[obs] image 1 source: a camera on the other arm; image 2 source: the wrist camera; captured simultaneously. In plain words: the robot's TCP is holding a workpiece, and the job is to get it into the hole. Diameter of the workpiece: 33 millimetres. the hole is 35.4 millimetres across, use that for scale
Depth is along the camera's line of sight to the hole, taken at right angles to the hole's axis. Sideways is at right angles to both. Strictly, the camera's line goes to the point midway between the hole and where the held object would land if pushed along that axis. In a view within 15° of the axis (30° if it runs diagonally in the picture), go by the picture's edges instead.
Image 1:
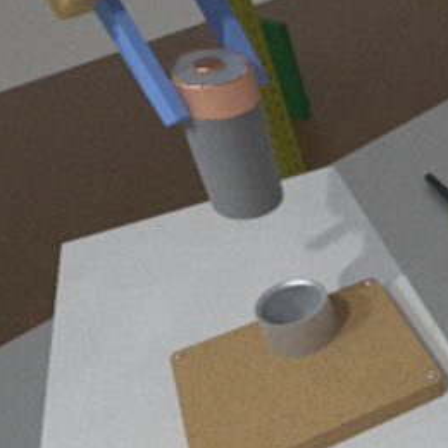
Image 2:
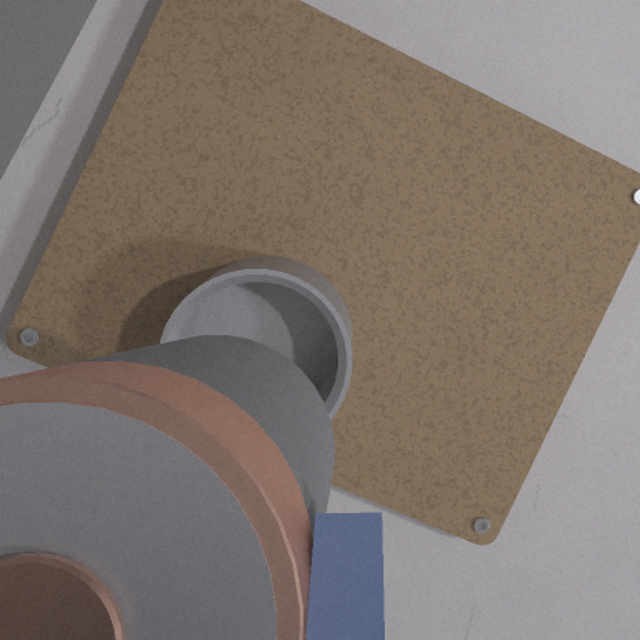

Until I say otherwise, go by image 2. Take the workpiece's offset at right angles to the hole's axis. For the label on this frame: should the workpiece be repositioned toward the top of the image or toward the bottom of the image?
Bottom

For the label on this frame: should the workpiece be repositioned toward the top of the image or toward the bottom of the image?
Bottom

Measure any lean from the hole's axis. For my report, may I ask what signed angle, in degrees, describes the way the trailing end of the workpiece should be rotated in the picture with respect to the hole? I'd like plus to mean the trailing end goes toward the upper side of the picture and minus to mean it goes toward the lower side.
-9.7°

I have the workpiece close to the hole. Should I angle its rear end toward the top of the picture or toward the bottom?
Bottom

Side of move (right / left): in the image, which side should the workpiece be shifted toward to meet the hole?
Left

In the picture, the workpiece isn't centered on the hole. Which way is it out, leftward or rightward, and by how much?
Rightward, 2.1 mm

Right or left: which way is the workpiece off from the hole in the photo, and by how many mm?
Right, 2.1 mm
